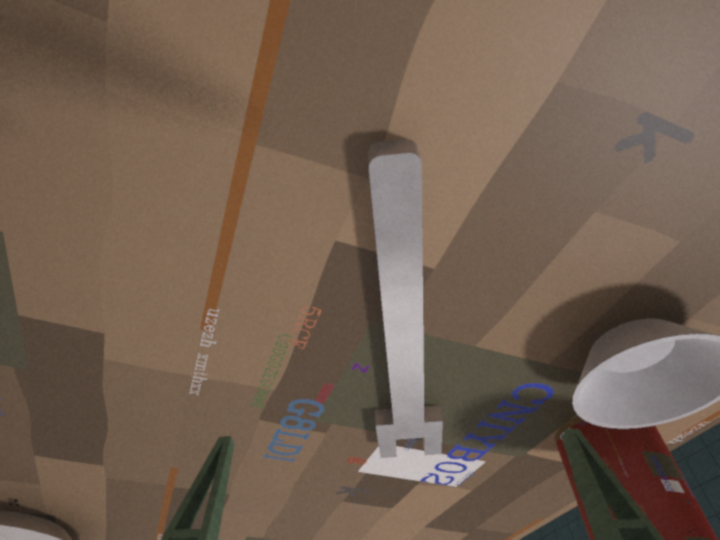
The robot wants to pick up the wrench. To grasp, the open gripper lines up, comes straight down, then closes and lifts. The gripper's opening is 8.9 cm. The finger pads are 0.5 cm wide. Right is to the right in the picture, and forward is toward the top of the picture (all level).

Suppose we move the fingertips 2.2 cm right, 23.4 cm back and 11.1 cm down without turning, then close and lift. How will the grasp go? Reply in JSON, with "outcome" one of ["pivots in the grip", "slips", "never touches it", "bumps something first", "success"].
{"outcome": "pivots in the grip"}
